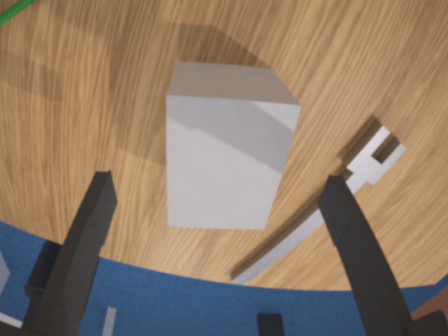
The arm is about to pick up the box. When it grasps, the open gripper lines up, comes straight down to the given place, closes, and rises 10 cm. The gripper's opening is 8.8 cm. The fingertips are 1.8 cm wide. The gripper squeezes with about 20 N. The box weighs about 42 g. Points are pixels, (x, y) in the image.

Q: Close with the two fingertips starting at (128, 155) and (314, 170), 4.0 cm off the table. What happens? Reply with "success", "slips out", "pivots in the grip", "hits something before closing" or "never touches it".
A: success
